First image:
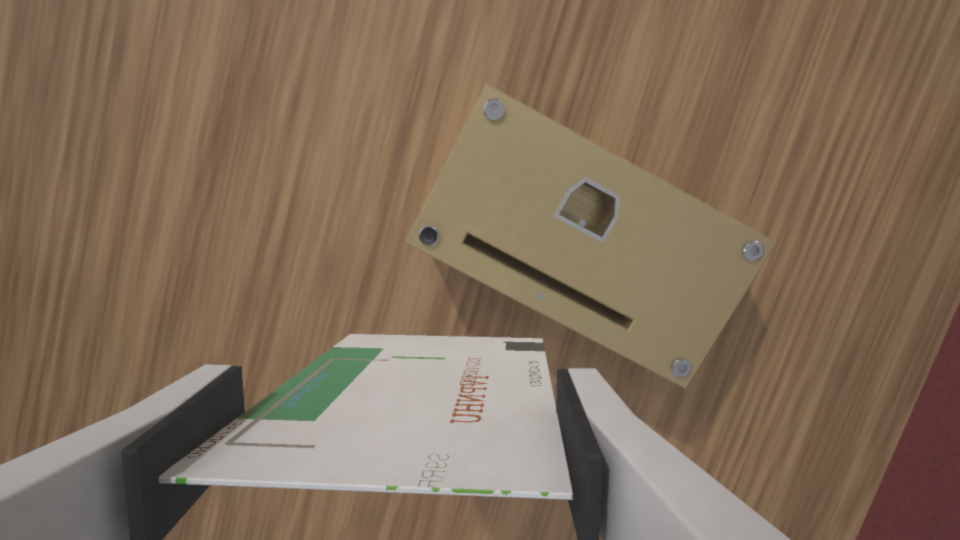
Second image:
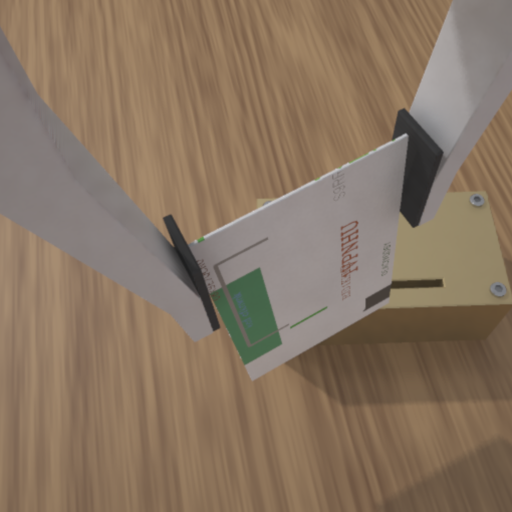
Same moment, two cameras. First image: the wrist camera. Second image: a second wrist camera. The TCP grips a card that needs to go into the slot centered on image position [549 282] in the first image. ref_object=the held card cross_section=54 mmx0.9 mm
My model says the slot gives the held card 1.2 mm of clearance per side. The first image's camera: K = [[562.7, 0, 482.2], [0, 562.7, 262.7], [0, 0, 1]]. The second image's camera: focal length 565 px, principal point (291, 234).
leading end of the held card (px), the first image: (445, 337)
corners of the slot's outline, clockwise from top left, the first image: (467, 233), (633, 320), (628, 330), (462, 243)
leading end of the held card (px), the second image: (321, 340)
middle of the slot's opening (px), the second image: (369, 284)
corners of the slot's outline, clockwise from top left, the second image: (296, 283), (442, 278), (444, 286), (296, 291)
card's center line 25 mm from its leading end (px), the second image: (317, 309)
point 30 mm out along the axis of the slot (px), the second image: (379, 246)
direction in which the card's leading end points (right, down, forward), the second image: [0.09, 0.53, 0.84]
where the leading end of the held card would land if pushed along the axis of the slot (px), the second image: (320, 352)
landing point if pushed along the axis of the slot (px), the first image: (448, 325)

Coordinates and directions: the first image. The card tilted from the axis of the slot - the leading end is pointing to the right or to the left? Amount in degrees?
3° right

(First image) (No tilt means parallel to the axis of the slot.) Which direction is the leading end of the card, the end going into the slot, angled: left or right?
right

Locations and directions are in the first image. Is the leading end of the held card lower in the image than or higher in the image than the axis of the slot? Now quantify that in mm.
13.3 mm lower

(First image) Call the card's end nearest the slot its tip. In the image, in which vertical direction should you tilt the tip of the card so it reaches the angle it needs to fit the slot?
Up

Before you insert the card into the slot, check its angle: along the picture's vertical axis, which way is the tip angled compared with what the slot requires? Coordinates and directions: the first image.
Down

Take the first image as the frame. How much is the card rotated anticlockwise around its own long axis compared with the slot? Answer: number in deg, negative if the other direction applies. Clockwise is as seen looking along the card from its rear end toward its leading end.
27

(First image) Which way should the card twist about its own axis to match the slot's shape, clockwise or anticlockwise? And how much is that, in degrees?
27° clockwise

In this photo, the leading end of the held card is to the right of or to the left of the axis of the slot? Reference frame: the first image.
left

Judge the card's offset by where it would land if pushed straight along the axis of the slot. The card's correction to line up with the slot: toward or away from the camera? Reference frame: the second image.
Away

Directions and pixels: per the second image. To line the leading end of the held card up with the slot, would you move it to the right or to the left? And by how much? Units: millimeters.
13.4 mm right
